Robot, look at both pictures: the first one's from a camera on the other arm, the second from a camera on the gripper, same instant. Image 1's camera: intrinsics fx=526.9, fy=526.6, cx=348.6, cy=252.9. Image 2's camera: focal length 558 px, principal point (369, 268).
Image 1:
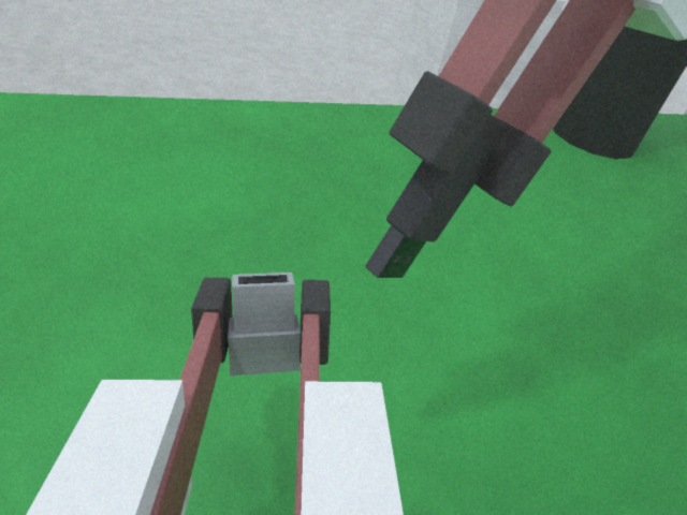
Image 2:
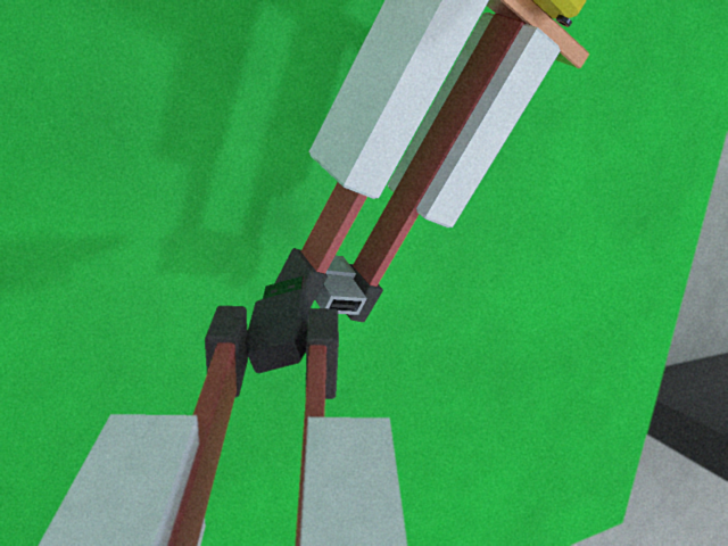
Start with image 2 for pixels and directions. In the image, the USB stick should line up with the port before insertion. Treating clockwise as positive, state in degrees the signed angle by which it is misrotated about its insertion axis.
-38°
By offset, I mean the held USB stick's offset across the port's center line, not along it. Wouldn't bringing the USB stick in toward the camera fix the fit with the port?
No
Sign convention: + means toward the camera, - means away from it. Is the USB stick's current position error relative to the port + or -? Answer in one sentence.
The error is +.
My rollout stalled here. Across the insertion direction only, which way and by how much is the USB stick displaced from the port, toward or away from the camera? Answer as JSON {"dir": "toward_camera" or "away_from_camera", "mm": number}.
{"dir": "toward_camera", "mm": 26.7}
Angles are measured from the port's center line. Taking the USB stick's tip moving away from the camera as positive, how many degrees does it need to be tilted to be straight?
-23°
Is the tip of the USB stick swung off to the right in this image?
Yes.
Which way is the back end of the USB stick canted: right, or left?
It's canted left.
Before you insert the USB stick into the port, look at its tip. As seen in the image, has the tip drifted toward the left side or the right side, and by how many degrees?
The right side, 15 degrees
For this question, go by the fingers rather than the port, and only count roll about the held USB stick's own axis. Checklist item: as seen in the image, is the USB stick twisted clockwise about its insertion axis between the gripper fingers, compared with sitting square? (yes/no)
No
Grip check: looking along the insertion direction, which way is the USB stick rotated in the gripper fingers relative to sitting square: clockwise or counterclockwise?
Counterclockwise
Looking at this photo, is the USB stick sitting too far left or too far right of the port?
It's sitting too far left.
